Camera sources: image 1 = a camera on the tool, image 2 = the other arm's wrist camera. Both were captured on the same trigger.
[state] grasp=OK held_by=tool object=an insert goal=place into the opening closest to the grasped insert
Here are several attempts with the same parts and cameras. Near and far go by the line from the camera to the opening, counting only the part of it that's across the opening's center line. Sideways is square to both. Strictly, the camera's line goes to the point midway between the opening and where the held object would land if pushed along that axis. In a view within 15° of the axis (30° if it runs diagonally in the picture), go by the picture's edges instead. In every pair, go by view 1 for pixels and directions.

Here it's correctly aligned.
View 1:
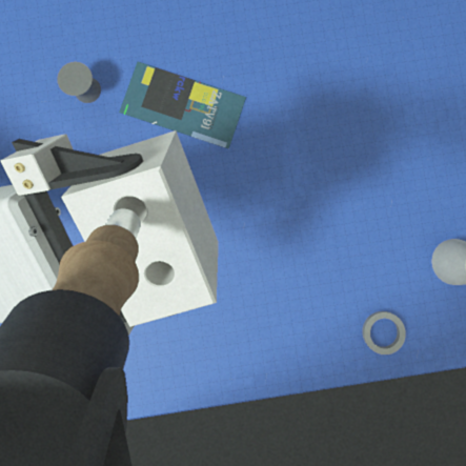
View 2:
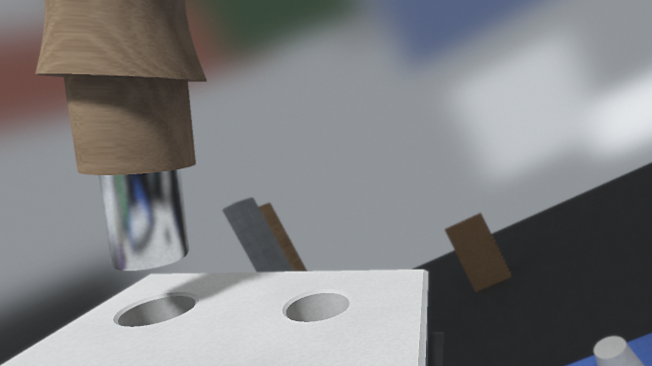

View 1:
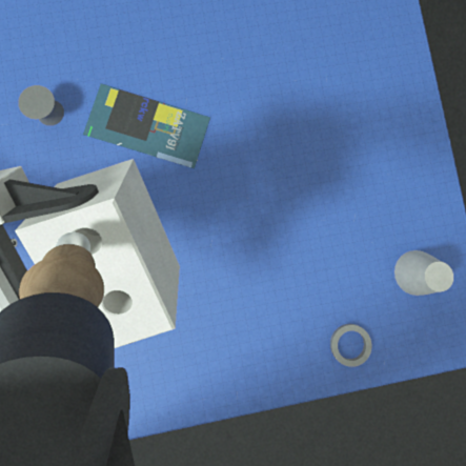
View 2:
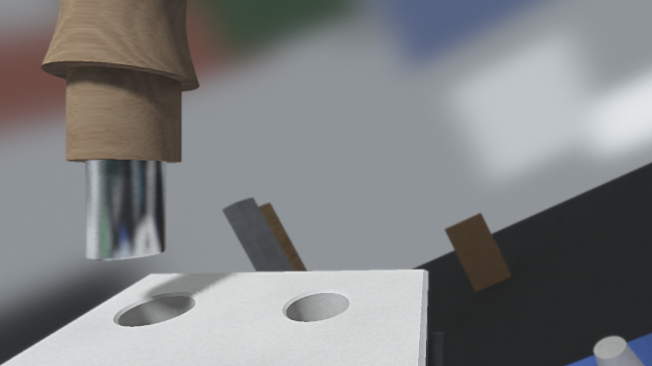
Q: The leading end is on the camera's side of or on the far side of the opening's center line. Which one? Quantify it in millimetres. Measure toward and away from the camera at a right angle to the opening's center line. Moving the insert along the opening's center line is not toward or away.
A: 3.1 mm to the camera's side
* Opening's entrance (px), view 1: (85, 242)
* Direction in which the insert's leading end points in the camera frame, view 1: [-0.29, -0.28, 0.92]
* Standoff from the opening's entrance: 12.3 mm

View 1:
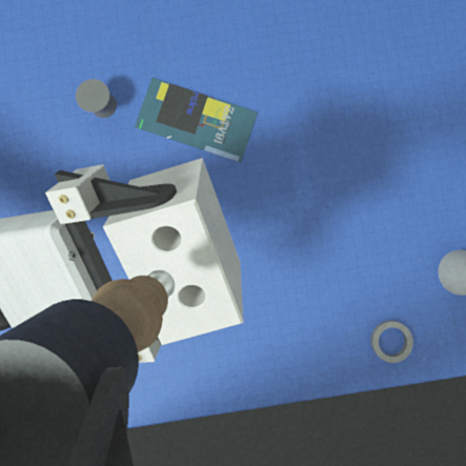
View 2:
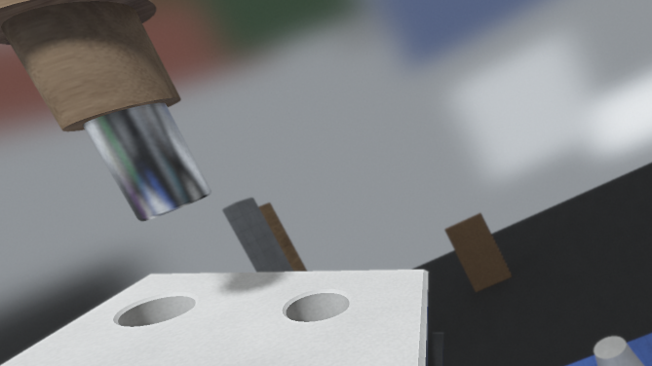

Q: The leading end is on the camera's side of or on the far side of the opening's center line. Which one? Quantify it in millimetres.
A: 8.3 mm to the far side
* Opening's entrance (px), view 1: (167, 239)
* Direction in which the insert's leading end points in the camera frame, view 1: [0.10, -0.08, 0.99]
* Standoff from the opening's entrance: 23.5 mm
